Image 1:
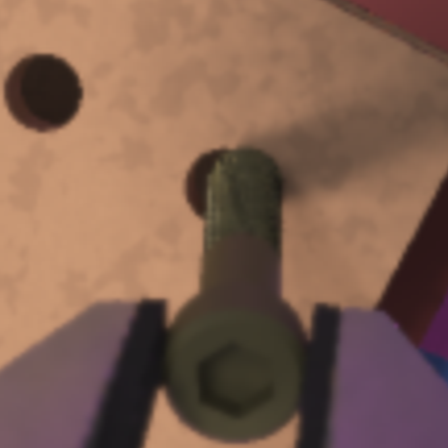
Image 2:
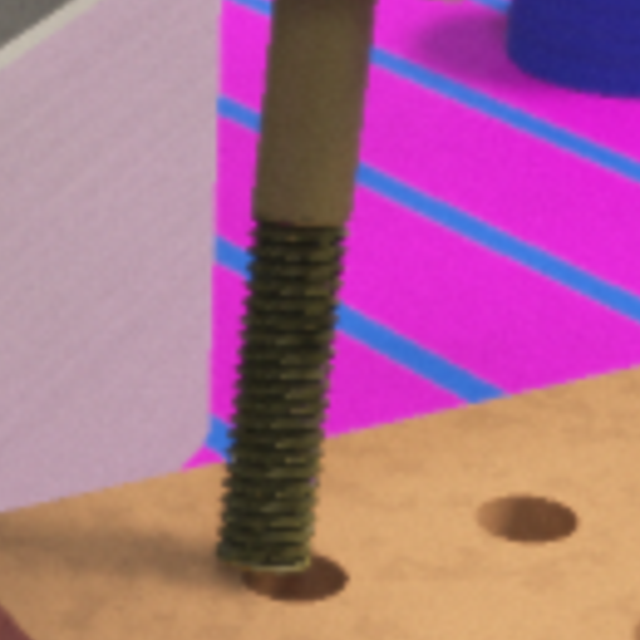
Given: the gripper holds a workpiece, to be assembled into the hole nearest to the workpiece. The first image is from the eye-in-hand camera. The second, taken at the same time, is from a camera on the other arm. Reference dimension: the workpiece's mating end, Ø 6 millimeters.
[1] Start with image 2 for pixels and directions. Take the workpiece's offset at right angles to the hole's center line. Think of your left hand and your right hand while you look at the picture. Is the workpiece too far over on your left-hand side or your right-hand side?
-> It's too far over on the left-hand side.
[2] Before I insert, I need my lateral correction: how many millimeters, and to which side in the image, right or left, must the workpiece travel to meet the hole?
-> 2.0 mm, right
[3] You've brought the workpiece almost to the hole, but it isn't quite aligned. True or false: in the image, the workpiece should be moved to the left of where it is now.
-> False
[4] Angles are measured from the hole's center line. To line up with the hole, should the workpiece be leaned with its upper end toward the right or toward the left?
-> Its upper end should be leaned toward the left.
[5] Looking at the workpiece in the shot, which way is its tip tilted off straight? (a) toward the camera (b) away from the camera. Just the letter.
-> a
